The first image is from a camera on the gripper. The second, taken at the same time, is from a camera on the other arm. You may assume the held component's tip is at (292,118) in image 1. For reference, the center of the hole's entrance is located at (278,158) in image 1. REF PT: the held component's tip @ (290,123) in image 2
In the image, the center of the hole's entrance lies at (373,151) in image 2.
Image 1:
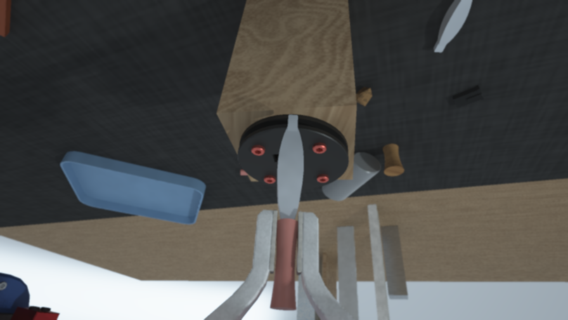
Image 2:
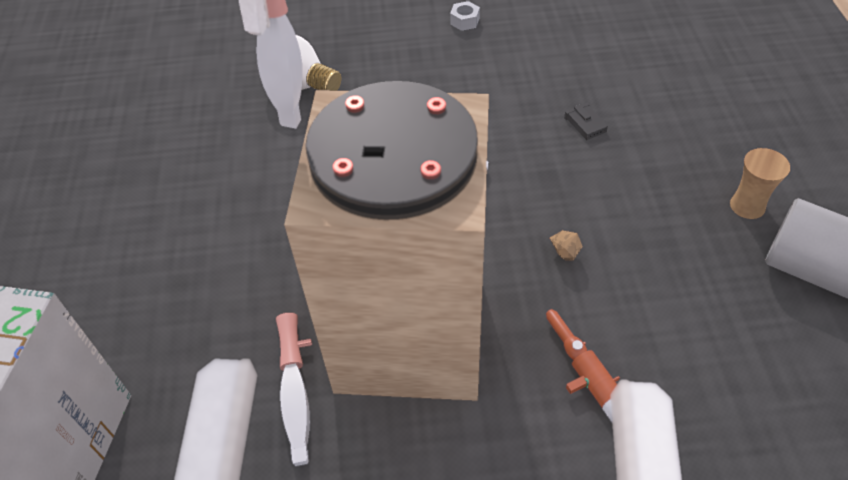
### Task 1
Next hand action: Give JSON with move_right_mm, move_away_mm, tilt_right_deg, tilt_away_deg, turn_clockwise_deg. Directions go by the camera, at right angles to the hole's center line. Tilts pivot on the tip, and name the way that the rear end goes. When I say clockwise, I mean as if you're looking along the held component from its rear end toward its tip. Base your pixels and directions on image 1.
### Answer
{"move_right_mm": -4.9, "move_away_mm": 29.8, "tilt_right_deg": -1, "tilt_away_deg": -2, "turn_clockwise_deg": -11}

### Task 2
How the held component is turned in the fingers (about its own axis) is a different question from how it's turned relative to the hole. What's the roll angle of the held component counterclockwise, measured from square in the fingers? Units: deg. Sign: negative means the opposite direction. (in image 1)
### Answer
0
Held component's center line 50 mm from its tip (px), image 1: (286,244)
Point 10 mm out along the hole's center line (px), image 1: (276,176)
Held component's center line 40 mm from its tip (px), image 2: (272,19)
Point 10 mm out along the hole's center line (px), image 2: (370,128)
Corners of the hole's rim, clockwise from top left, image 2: (364,146), (384,146), (383,157), (362,156)
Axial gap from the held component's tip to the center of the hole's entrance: 0 mm
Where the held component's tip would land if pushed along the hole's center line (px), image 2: (291,124)
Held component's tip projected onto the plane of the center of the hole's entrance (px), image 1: (292,118)

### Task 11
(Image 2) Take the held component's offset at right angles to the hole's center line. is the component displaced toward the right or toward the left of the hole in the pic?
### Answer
toward the left

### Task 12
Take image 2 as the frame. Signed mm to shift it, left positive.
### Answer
-24 mm
